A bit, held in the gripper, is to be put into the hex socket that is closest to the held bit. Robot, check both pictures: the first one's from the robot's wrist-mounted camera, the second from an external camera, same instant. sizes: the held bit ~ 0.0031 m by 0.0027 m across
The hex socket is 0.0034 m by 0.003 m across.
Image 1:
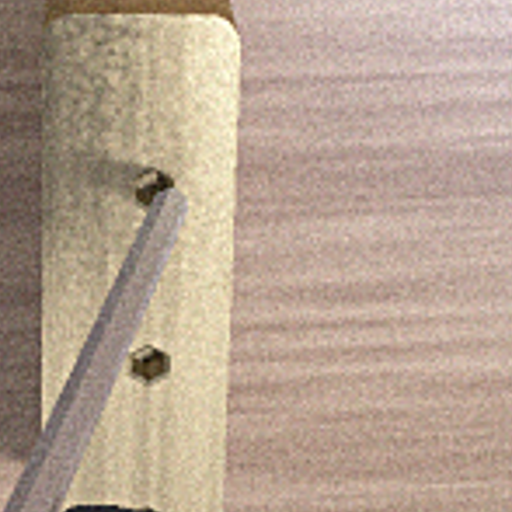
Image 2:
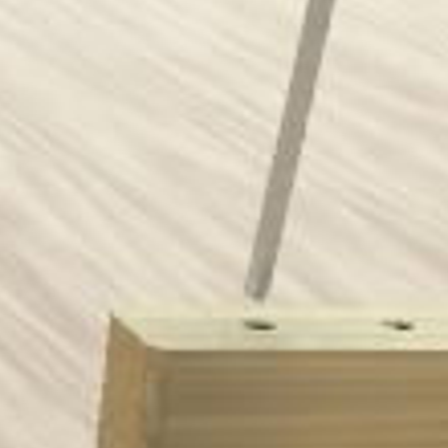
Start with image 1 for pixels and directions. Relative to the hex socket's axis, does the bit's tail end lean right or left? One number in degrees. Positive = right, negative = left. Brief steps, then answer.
Tip at (172, 202)
30 mm back along its center line: (97, 367)
If it were straight, that would be at (189, 371)
The difference has a component of 91.6 px left
At about 14.53 px/mm, that's 91.6 / 14.53 = 6.3 mm
Its tail end leans asin(6.3 / 30) = 12° that way, so its tip points right
Answer: -12
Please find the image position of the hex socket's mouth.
(152, 191)
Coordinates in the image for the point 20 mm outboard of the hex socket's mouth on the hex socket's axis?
(160, 292)
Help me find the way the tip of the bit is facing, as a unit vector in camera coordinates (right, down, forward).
[0.20, -0.26, 0.95]
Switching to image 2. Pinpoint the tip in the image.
(255, 295)
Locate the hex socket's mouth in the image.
(258, 324)
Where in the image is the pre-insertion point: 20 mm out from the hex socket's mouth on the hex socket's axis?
(281, 146)
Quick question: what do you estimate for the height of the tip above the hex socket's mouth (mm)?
2.9
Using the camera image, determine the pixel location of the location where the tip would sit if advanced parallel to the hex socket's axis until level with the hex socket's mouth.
(252, 320)
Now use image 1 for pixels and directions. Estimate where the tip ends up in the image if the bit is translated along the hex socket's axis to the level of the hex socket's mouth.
(170, 189)
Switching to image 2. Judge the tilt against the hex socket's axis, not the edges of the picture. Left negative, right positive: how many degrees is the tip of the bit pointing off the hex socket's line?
-5°
